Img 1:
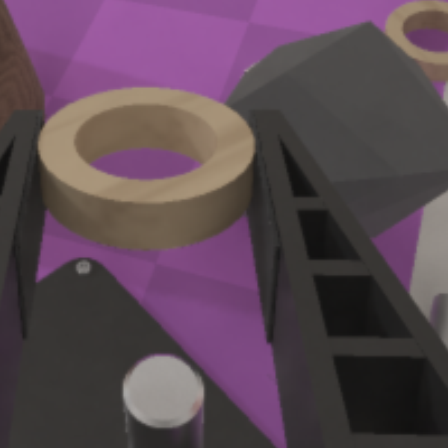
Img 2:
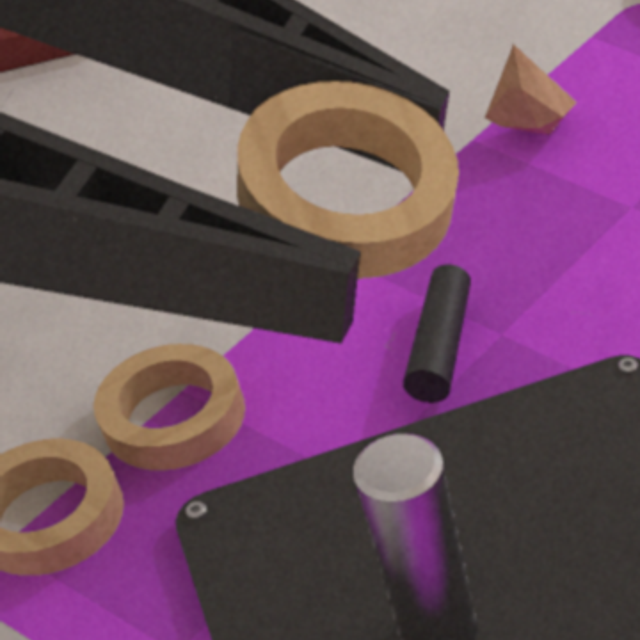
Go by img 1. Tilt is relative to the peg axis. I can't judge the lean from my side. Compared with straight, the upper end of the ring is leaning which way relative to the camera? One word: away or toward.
away

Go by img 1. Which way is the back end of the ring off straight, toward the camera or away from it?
Away from the camera, by 15.9°.

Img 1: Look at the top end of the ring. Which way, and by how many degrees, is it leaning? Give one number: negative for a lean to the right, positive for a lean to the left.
-2.3°

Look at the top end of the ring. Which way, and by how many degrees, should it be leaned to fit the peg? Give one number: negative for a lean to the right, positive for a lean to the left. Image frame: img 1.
+2.3°

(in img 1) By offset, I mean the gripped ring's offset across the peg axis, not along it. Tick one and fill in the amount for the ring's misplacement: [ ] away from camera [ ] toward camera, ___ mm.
Away from camera, 1.8 mm

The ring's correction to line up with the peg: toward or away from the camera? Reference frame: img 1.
Toward

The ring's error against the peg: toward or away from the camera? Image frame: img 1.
Away

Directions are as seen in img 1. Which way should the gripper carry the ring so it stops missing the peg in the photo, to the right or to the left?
It should carry it to the right.

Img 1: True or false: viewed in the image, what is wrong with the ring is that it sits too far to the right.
False

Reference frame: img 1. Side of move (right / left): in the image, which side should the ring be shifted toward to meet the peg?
Right
